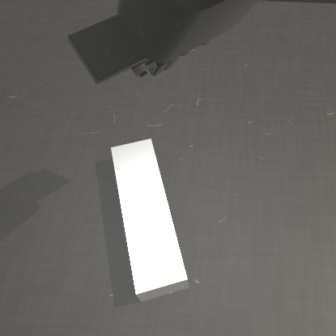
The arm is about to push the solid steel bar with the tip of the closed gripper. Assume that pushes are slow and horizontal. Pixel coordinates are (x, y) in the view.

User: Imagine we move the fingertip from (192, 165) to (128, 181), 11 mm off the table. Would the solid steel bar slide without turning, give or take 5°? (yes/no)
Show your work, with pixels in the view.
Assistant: In the view, it goes mostly left.
The center of mass is at (146, 211).
The push's line passes above the center of mass.
Pushing left, above the center of mass, turns it counterclockwise.
Answer: no
